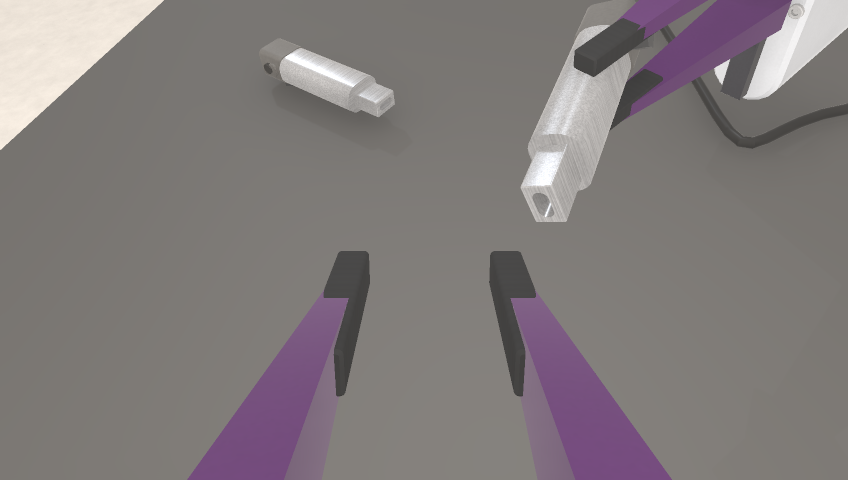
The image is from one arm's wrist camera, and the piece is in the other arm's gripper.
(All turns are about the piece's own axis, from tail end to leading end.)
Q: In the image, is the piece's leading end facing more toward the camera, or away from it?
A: Toward
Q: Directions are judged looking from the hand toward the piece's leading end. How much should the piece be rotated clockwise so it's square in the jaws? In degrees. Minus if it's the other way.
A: -20
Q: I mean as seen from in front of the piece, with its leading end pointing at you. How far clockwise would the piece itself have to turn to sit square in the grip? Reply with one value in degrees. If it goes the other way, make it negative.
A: 20
